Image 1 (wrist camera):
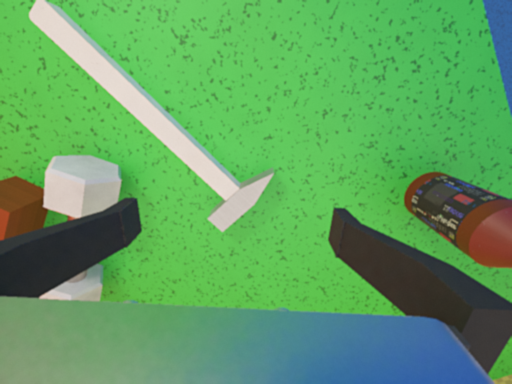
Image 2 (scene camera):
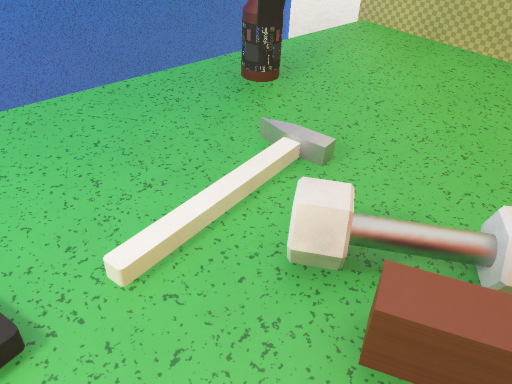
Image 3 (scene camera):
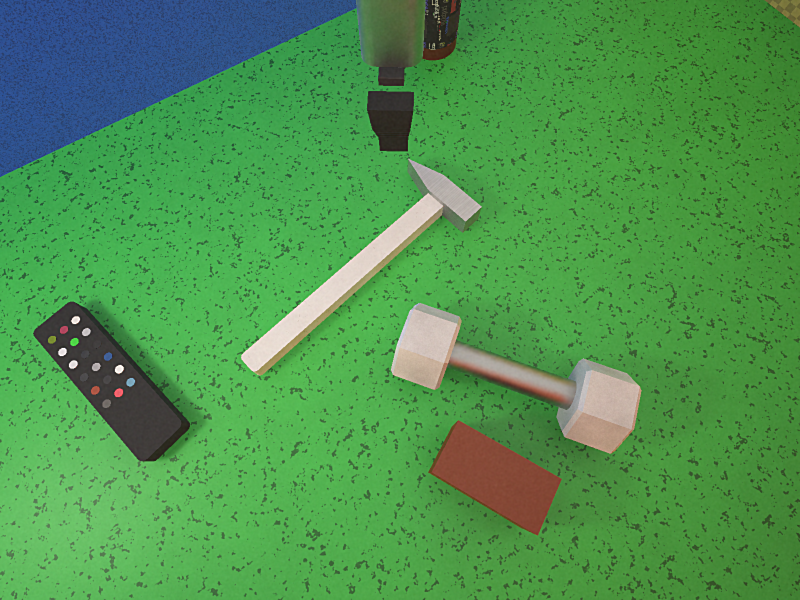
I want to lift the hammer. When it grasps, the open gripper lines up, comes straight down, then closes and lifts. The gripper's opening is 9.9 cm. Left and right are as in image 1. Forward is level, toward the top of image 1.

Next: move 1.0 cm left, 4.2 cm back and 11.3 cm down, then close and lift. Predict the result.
The fingers miss it, and close on air.

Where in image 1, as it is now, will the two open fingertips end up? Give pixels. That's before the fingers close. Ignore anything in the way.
(189, 202) and (285, 206)

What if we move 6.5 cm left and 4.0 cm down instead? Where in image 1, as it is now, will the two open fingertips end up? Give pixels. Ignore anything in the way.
(73, 187) and (218, 194)

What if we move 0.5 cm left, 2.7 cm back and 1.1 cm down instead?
(148, 246) and (311, 254)

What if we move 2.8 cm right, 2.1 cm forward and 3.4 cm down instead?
(204, 160) and (364, 168)

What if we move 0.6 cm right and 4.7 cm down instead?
(180, 185) and (320, 191)
